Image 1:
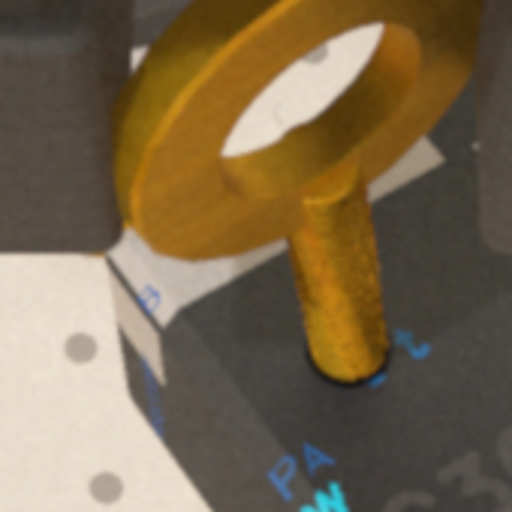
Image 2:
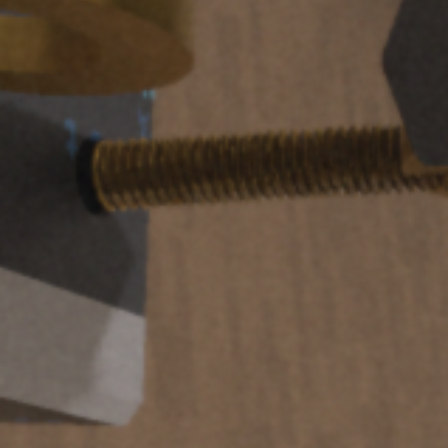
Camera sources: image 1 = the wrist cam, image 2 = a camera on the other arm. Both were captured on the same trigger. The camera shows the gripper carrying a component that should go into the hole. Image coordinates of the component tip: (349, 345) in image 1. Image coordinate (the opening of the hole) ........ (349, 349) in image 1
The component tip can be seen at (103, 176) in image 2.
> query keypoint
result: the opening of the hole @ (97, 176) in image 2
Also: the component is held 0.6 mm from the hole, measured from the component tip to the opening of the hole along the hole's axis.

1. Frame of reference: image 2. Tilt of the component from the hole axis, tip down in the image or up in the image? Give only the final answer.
Down
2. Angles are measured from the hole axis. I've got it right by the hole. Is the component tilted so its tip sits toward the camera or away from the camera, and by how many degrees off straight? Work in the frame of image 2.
Tip toward the camera, 10°
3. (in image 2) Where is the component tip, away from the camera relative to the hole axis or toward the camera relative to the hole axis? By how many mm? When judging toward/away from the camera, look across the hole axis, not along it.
0 mm
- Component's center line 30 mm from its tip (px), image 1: (308, 119)
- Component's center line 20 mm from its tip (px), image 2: (374, 159)
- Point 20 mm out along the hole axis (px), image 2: (352, 171)
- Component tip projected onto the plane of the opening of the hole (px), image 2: (96, 176)
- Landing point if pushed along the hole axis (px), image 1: (349, 349)
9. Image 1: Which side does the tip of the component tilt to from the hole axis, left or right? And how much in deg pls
Right, 5°
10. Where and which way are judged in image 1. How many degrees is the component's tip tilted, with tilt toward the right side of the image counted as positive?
5°
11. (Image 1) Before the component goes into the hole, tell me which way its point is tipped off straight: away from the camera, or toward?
Away
